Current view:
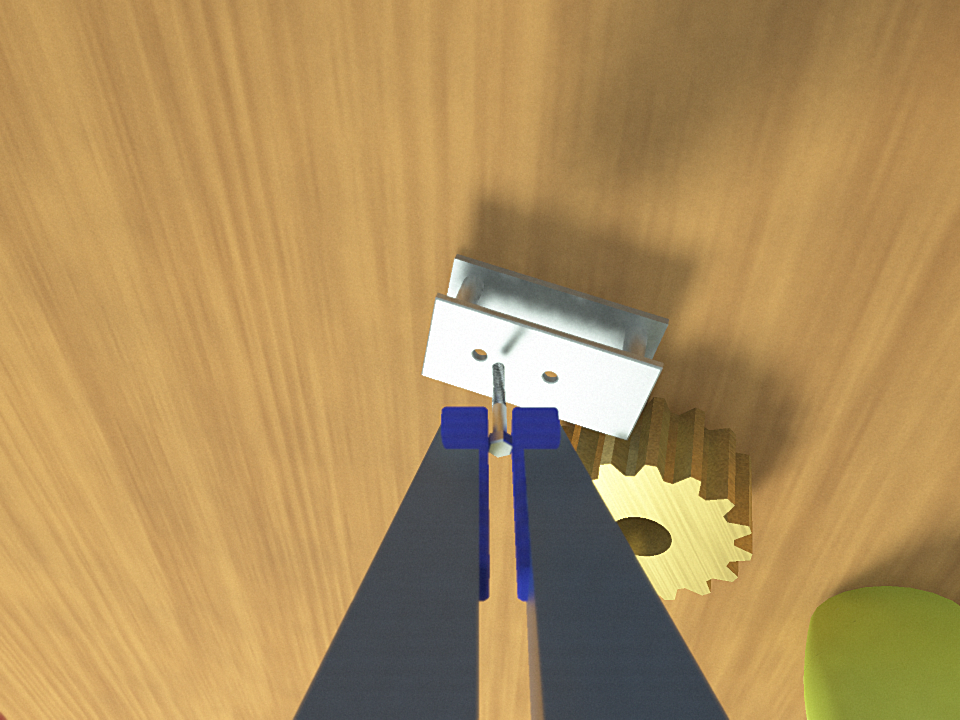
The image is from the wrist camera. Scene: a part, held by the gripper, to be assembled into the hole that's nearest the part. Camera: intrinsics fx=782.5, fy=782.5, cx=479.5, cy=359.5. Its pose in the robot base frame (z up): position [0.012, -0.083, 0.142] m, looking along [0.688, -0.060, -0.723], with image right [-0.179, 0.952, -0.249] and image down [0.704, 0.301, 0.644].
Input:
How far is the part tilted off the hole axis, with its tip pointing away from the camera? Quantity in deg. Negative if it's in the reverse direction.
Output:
4
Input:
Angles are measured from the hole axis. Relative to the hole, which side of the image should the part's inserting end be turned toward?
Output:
Right
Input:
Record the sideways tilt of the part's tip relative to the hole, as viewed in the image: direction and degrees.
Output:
Left, 14°
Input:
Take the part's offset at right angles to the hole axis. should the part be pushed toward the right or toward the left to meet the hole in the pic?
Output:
toward the left
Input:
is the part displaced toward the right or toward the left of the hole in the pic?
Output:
toward the right
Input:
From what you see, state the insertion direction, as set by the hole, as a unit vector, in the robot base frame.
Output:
[0.00, 0.00, -1.00]
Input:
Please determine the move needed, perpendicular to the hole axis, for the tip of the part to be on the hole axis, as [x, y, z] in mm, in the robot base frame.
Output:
[0.4, -4.7, 0.0]
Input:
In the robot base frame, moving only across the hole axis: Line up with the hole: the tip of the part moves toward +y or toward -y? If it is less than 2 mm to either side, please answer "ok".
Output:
-y
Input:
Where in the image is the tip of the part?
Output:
(498, 366)
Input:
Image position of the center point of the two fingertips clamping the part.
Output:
(499, 424)
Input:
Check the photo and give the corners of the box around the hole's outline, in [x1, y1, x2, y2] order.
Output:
[472, 349, 486, 360]
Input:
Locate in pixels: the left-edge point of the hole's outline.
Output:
(472, 352)
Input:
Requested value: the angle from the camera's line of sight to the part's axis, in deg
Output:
42
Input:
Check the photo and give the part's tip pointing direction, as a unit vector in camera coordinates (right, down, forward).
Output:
[0.00, -0.66, 0.75]
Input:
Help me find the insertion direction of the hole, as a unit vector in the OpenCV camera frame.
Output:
[0.25, -0.64, 0.72]
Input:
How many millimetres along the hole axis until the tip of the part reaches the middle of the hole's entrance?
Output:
2.1 mm
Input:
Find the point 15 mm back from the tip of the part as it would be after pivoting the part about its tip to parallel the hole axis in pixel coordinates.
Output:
(481, 414)
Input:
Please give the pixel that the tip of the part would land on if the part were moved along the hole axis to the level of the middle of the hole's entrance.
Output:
(500, 360)
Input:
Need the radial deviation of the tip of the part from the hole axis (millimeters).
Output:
4.7
